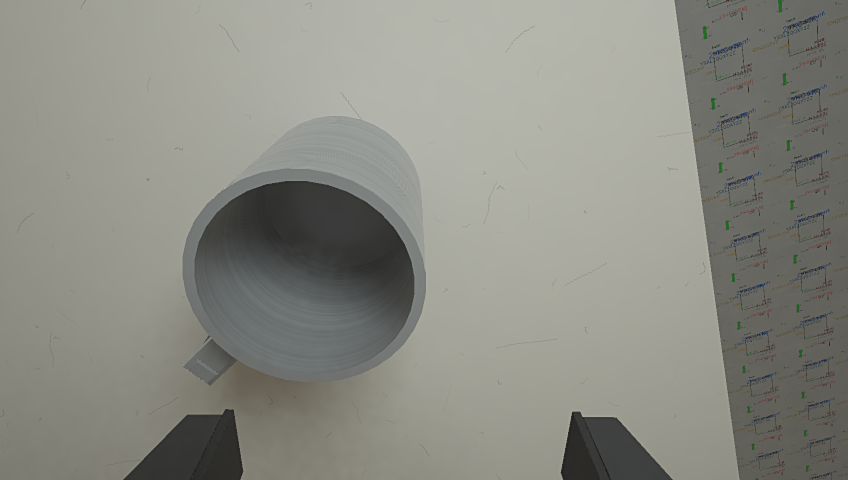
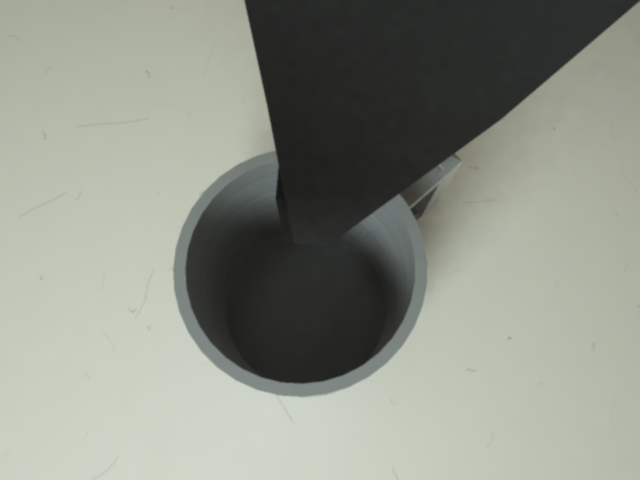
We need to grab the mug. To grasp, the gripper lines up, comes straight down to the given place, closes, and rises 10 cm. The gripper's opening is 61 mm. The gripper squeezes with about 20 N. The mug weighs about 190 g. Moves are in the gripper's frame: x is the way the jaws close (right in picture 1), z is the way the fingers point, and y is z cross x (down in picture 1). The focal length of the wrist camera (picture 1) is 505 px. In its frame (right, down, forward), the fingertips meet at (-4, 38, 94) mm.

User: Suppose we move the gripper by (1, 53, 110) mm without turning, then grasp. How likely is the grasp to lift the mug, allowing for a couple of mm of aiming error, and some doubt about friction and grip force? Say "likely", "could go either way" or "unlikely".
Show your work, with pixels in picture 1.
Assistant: Open fingertips: (336, 337) and (479, 339)
Their height above the table: 36 mm
Way in: clear.
Between the pads: nothing. They close 7 mm to the side of it.
Answer: unlikely
